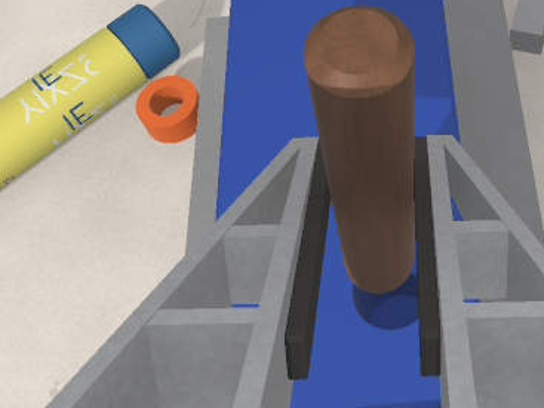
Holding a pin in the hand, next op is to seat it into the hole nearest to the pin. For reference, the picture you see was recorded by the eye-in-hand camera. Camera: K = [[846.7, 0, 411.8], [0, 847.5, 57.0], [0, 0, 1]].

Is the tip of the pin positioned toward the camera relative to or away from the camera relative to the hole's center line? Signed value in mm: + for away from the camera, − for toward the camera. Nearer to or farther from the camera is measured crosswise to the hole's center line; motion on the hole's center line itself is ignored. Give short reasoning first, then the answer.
Bottom at (379, 262), hole at (391, 290)
Gap along the axis ≈ 11.2 mm
Pushed straight in, it lands at (388, 294)
Its miss has a component of 2.9 px toward the camera
Scale that way ≈ 7.07 px/mm
Offset = 2.9 / 7.07 = 0.4 mm
Answer: -0.4

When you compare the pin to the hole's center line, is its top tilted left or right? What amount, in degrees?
Right, 3 deg
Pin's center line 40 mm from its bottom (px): (364, 104)
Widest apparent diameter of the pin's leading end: 48 px
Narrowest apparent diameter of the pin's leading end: 46 px
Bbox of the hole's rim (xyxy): [352, 252, 431, 329]
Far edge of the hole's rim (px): (381, 254)
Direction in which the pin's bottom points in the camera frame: [0.00, 0.54, 0.84]
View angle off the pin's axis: 19 deg
